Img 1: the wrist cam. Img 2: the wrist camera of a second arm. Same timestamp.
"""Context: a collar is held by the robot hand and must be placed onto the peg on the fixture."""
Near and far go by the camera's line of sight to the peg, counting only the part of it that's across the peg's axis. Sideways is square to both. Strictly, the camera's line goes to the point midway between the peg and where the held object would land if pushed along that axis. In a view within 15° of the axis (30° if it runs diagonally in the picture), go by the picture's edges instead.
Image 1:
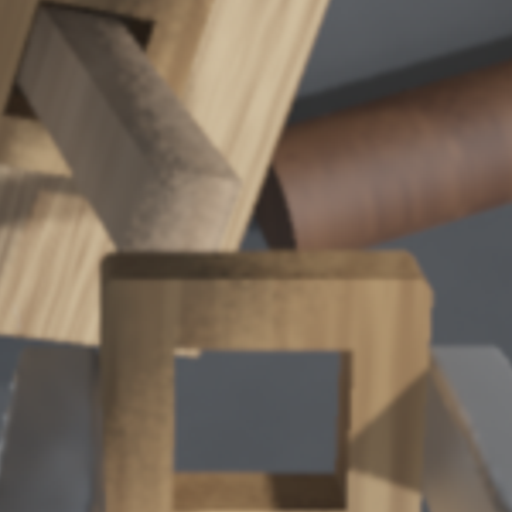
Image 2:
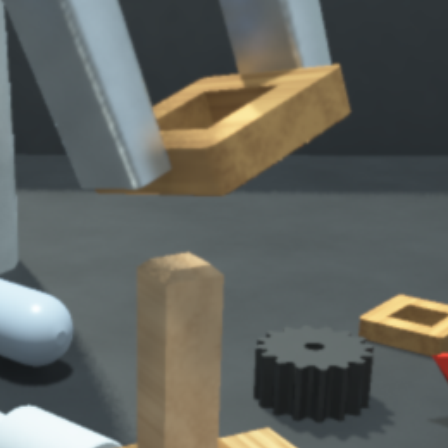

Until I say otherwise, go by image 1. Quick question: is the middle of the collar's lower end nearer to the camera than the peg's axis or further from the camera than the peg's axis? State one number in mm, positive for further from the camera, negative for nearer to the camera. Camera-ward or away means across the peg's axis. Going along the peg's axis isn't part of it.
+7

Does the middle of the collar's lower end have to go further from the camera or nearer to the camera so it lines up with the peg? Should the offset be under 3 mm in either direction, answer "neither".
Nearer

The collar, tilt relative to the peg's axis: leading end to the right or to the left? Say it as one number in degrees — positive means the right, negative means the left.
+8.3

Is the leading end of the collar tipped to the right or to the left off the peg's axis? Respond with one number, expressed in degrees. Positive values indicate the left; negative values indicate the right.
-8.3

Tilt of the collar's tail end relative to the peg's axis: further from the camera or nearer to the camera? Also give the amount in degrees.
Nearer, 16.1°

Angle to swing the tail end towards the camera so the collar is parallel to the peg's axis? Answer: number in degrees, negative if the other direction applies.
-16.1

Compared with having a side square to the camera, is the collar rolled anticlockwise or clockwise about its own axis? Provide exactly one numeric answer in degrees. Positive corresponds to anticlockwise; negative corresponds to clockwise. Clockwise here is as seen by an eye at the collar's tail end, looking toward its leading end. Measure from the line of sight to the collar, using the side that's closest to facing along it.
-13.8

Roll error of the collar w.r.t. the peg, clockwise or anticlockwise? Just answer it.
Anticlockwise

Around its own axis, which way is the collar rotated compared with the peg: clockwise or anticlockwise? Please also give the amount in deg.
Anticlockwise, 16.0°
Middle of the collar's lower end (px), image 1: (253, 395)
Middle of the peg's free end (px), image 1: (187, 227)
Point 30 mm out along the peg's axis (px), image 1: (289, 379)
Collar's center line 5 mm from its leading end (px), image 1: (258, 417)
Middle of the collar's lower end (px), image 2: (219, 154)
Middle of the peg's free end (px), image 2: (179, 261)
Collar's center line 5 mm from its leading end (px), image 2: (211, 126)
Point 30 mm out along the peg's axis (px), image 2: (182, 91)
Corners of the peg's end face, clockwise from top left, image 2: (150, 258), (188, 252), (210, 264), (170, 270)
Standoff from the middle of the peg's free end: 21 mm
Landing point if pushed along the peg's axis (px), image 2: (215, 271)
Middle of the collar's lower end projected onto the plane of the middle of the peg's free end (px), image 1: (187, 291)

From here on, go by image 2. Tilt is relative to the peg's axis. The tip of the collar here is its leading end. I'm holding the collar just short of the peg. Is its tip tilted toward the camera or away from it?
Away from the camera.
